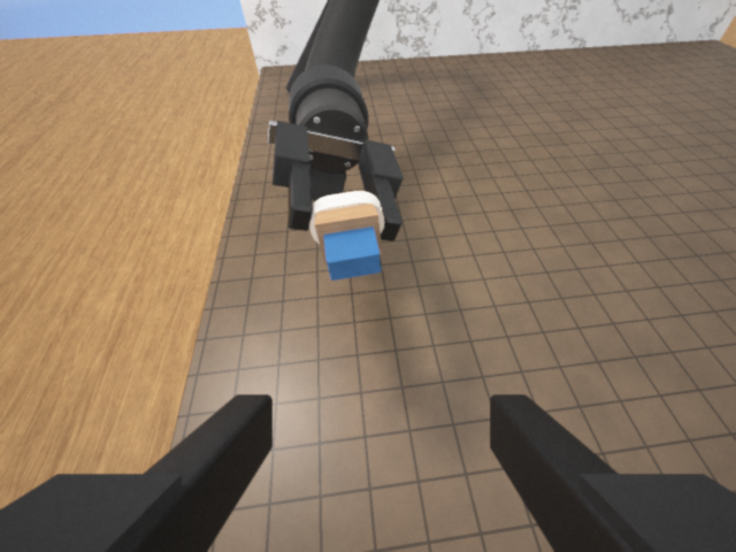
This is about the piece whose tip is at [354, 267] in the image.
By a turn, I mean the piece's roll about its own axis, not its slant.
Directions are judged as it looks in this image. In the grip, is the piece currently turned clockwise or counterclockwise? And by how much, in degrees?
21 degrees counterclockwise

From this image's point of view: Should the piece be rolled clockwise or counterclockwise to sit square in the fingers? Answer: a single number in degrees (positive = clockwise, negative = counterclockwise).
21

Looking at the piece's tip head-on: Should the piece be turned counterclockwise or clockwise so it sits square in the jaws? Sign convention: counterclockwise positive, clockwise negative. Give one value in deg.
-21

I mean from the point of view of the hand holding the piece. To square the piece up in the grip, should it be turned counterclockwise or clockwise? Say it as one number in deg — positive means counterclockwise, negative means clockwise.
21
